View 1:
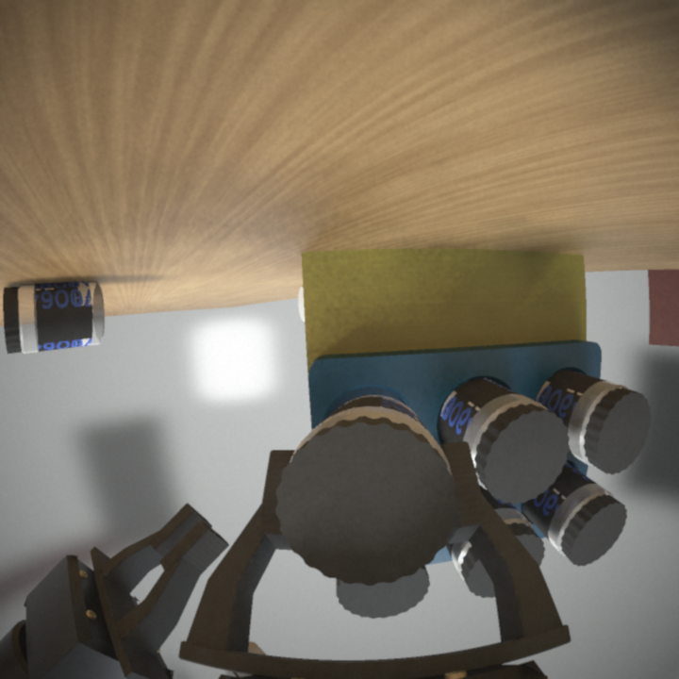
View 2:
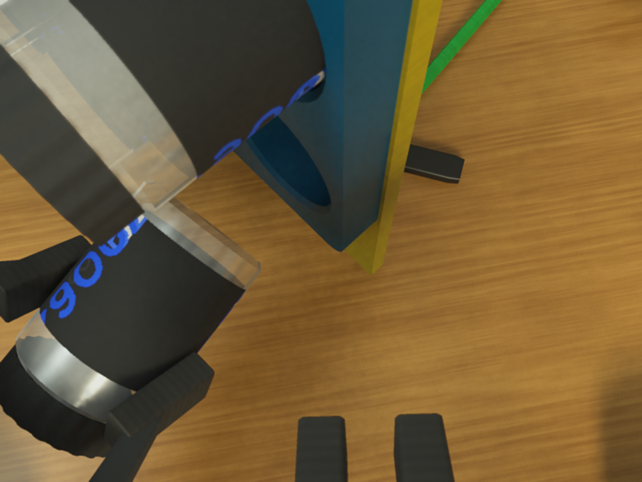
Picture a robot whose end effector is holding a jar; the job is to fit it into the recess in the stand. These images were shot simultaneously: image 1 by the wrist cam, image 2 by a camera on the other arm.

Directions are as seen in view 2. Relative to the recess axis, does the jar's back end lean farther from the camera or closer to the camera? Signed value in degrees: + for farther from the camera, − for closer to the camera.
6.0
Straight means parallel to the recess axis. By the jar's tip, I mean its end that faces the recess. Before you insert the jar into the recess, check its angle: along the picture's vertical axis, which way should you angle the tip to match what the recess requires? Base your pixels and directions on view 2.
Down
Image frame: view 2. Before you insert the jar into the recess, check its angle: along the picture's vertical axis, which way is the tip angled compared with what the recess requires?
Up
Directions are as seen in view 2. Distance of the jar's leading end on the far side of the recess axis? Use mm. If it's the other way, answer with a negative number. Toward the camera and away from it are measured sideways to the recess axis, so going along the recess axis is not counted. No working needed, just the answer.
3.6
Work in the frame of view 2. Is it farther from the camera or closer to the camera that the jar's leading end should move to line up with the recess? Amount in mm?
3.6 mm closer
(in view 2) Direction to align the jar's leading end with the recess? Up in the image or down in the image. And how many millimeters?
3.6 mm up
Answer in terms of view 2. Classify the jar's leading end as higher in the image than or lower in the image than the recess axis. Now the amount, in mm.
3.6 mm lower
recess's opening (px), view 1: (370, 431)
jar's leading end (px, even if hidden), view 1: (373, 446)
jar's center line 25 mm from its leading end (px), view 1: (372, 459)
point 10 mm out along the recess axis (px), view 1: (371, 437)
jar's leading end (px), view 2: (208, 222)
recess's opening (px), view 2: (277, 152)
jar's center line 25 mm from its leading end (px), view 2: (162, 279)
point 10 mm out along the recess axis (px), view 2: (255, 170)
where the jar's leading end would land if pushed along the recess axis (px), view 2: (281, 162)
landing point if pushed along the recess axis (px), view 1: (367, 423)
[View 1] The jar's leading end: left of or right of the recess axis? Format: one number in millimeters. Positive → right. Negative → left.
-0.4
